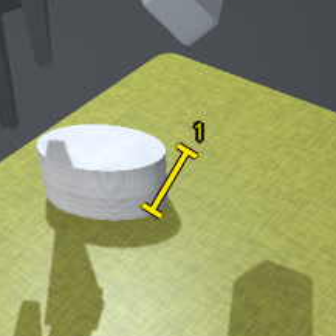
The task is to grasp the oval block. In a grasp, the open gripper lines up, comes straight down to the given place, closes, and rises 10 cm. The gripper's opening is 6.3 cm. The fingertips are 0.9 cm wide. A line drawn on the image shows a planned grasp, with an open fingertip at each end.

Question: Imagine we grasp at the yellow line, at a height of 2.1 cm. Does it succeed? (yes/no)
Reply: no
